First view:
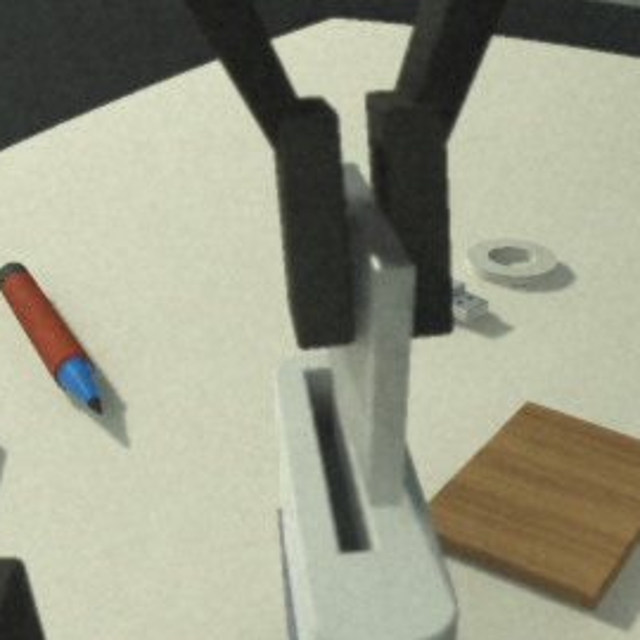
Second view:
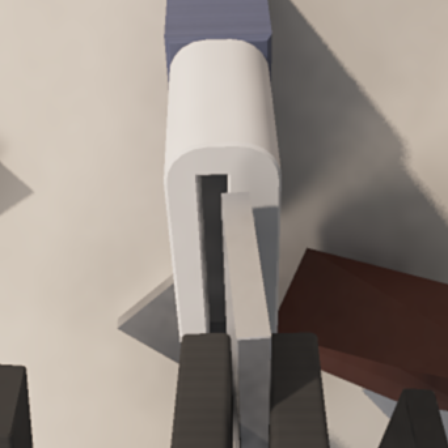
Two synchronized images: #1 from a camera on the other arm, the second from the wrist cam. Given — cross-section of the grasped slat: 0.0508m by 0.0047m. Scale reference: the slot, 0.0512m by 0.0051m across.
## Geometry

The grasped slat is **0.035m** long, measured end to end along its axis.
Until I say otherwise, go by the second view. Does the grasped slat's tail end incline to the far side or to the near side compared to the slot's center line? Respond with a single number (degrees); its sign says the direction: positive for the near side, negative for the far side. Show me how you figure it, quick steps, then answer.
Leading end at (238, 305)
30 mm back along its center line: (252, 429)
If it were straight, that would be at (244, 437)
The difference has a component of 7.2 px to the near side
At about 3.6 px/mm, that's 7.2 / 3.6 = 2.0 mm
Its tail end leans asin(2.0 / 30) = 4° that way, so its leading end points to the far side
So: +4
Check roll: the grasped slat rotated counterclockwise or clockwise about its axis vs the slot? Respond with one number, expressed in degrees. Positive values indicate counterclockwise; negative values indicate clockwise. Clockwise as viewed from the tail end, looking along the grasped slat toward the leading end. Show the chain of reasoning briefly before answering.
Across its leading end, its midline runs from (225, 305) to (250, 304)
Matched to the slot, that would run from (225, 305) to (250, 304)
So it's rolled about 0°
So: 0
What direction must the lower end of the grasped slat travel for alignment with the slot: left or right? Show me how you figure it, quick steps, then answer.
Leading end at (238, 305), slot at (217, 284)
Gap along the axis ≈ 5.6 mm
Pushed straight in, it lands at (237, 284)
Its miss has a component of 19.3 px right
Scale that way ≈ 5.18 px/mm
Offset = 19.3 / 5.18 = 3.7 mm
So: left
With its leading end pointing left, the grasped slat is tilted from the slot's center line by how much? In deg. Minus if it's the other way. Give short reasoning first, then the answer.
Leading end at (238, 305)
30 mm back along its center line: (252, 429)
If it were straight, that would be at (244, 437)
The difference has a component of 7.9 px right
At about 6.22 px/mm, that's 7.9 / 6.22 = 1.3 mm
Its tail end leans asin(1.3 / 30) = 2° that way, so its leading end points left
So: +2
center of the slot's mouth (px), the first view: (336, 448)
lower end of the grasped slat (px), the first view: (358, 418)
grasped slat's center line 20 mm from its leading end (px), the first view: (362, 302)
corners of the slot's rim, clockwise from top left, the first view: (304, 370), (332, 368), (376, 548), (341, 552)
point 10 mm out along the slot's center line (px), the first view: (334, 396)
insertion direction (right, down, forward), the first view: [0.01, 0.78, 0.63]
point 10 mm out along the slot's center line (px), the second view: (218, 321)
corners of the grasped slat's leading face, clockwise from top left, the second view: (221, 192), (249, 190), (251, 394), (229, 395)
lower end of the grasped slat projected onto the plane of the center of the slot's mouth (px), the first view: (359, 447)
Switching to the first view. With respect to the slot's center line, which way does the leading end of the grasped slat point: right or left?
left
